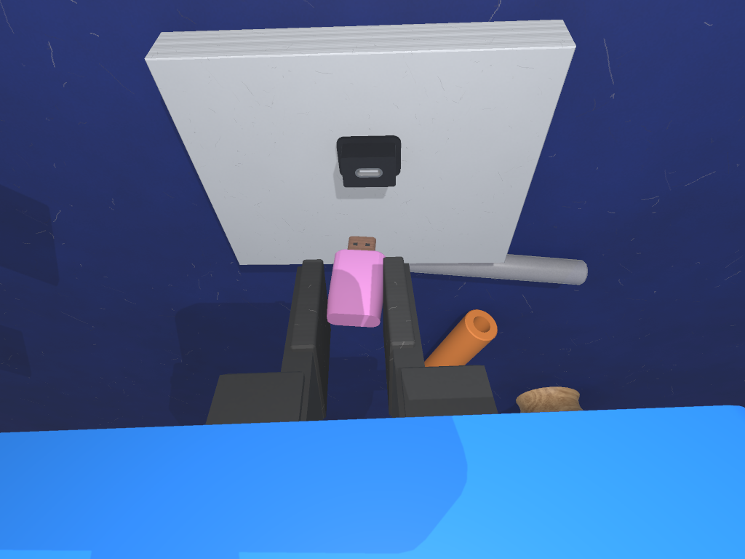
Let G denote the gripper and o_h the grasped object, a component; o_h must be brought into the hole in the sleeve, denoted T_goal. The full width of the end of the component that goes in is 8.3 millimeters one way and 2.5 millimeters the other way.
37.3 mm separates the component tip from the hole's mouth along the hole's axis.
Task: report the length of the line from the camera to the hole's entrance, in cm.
16.4 cm
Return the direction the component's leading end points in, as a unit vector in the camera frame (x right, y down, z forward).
[0.07, -0.81, 0.58]
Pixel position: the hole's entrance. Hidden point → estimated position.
(368, 172)
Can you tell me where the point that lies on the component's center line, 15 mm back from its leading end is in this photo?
(358, 278)
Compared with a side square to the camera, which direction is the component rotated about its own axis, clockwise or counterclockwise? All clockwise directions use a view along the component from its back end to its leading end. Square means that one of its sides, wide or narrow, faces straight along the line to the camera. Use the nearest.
counterclockwise
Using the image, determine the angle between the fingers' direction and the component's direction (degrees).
15°
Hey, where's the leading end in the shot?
(362, 238)
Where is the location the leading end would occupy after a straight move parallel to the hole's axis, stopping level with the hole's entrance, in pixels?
(366, 159)
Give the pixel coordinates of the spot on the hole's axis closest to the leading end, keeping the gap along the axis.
(365, 251)
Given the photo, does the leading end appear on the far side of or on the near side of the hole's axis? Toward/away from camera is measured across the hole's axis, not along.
near side
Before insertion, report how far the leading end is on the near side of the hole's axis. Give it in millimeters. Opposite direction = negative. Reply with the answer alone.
6
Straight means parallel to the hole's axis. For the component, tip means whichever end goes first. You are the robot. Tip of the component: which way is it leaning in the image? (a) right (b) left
a
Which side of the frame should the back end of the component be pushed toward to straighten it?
Right
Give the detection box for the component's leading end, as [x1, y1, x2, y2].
[349, 235, 376, 241]
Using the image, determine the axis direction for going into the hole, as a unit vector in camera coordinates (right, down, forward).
[0.02, -0.81, 0.59]
